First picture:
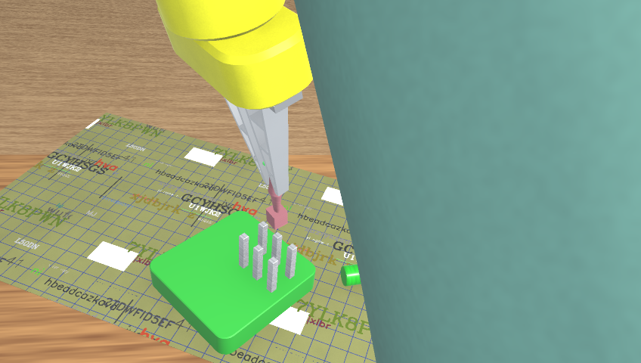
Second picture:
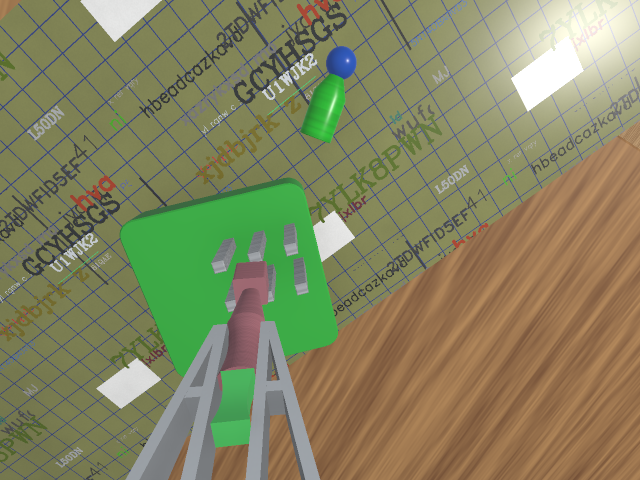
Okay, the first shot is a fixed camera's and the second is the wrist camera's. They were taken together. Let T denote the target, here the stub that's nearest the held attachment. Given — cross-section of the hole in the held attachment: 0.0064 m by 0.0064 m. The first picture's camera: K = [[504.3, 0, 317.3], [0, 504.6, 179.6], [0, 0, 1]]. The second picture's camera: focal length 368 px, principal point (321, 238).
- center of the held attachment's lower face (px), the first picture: (277, 221)
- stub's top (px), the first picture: (277, 235)
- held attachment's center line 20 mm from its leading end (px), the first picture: (276, 205)
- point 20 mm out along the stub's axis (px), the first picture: (278, 218)
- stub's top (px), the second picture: (254, 258)
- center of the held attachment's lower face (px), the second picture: (252, 274)
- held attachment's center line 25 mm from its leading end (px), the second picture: (248, 306)
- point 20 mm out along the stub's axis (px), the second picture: (251, 274)
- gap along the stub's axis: 16.6 mm
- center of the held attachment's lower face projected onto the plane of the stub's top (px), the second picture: (255, 261)
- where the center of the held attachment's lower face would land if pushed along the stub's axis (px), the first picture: (276, 235)

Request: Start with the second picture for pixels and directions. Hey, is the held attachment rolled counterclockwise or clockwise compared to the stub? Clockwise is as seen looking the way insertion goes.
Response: clockwise

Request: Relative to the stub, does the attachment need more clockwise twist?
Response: No.

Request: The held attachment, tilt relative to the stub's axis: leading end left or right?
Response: left

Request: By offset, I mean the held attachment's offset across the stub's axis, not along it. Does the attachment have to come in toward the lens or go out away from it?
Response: in

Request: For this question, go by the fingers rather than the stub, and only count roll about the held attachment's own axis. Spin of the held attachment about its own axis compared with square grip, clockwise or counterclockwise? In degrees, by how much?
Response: 0 deg

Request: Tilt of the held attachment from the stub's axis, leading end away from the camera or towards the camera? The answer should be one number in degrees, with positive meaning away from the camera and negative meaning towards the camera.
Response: -6

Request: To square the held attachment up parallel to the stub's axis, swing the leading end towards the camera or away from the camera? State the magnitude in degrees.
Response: 6 deg away

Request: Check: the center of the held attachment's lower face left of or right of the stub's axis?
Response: right

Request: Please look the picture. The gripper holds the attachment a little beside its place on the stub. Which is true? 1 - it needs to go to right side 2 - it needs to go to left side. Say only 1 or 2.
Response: 2

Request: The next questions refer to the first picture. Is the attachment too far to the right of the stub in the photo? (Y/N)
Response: N

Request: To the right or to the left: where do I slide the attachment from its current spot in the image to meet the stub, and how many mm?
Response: To the right, 0.9 mm
